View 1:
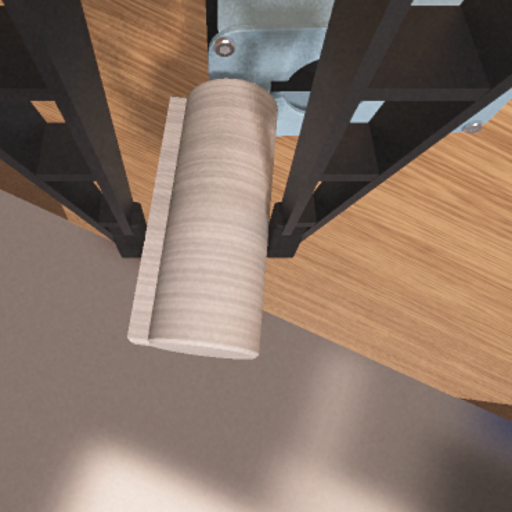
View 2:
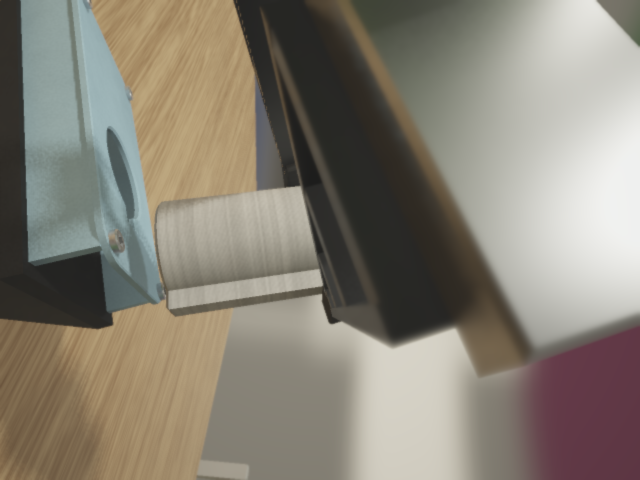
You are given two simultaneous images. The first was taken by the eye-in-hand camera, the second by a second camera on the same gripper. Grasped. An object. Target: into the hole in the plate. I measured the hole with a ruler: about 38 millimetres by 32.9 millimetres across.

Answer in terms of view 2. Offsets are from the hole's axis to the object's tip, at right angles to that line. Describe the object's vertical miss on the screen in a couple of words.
Too far down

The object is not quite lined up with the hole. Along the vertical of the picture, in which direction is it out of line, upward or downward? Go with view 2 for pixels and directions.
Downward

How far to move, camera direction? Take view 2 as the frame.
22.9 mm away from the camera.

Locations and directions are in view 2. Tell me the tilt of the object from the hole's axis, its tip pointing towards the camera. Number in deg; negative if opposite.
-4

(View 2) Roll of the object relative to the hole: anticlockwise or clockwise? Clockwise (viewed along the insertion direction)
clockwise

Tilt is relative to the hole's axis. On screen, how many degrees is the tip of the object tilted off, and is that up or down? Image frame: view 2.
6°, up
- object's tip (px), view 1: [231, 107]
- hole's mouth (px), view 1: [330, 89]
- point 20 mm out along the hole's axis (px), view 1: [336, 137]
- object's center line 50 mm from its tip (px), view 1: [215, 244]
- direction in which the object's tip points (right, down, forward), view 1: [0.12, -0.93, 0.34]
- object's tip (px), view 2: [167, 250]
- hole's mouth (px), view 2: [125, 174]
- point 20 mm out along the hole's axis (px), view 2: [181, 163]
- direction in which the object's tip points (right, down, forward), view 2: [-0.98, 0.13, -0.15]
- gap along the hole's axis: 10.3 mm
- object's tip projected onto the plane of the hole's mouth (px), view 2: [133, 258]
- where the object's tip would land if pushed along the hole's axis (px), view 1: [231, 83]
